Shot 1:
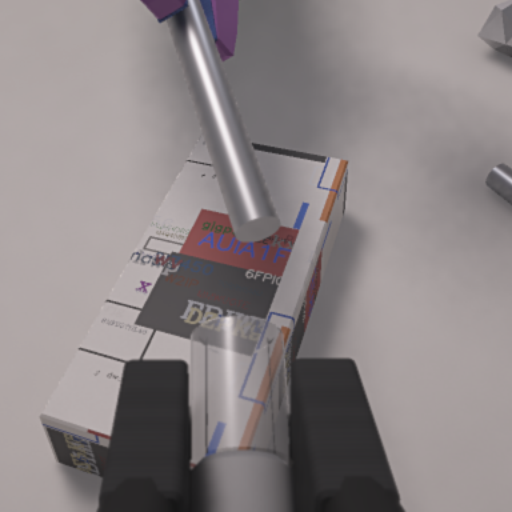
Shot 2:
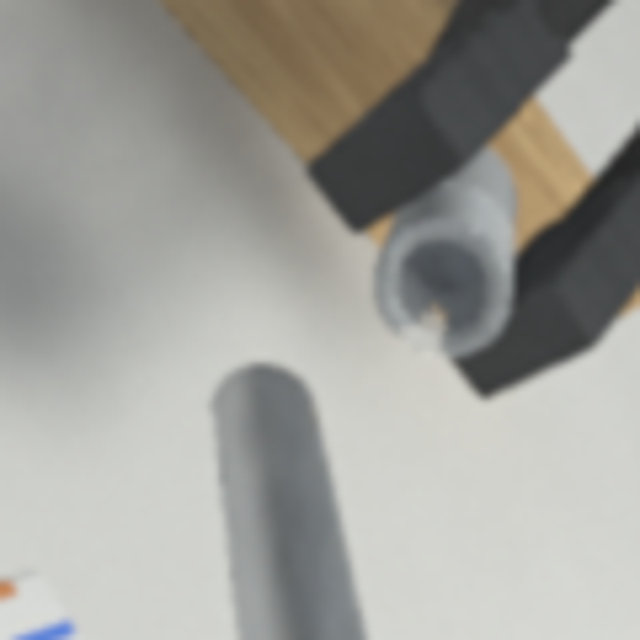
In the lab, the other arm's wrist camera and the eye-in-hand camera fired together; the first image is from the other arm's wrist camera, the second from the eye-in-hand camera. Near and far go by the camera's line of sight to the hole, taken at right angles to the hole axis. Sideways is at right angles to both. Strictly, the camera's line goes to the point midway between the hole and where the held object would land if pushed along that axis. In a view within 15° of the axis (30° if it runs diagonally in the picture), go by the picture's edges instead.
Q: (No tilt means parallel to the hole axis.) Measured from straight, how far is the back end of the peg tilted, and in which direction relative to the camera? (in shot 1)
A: 5°, toward the camera
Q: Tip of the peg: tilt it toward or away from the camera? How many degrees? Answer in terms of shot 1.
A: Toward, 5°
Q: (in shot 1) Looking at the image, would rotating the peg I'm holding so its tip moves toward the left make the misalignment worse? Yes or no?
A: No
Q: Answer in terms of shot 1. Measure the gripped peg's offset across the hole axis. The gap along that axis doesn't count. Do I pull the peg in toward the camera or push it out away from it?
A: Pull it in toward the camera, 13.8 mm.
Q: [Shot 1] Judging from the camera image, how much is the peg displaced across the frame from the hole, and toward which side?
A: 4.3 mm toward the right
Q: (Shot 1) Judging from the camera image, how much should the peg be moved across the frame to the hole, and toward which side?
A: 4.3 mm toward the left
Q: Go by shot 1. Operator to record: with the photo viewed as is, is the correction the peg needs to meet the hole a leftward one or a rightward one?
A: Leftward
